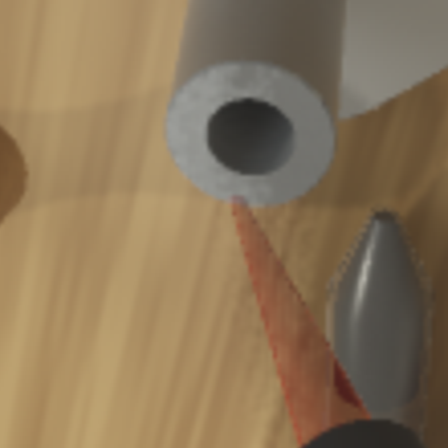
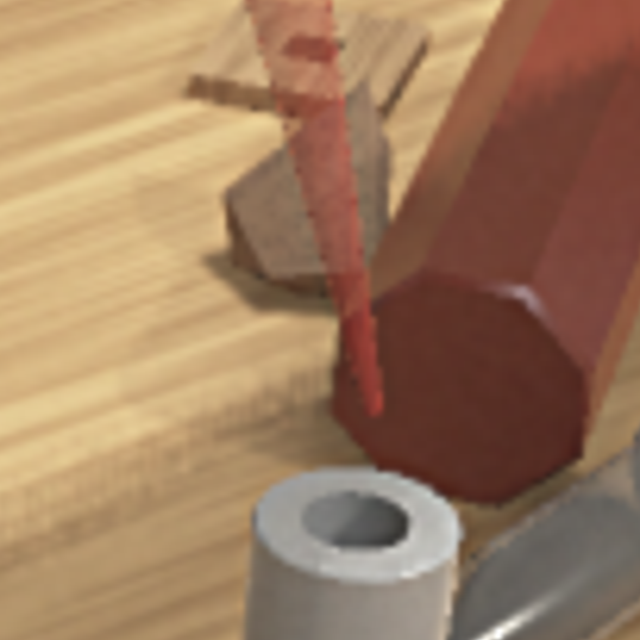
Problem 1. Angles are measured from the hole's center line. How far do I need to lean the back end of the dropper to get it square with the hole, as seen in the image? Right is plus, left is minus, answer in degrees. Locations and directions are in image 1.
-17°

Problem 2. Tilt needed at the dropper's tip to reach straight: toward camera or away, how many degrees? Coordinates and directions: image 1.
Toward, 5°
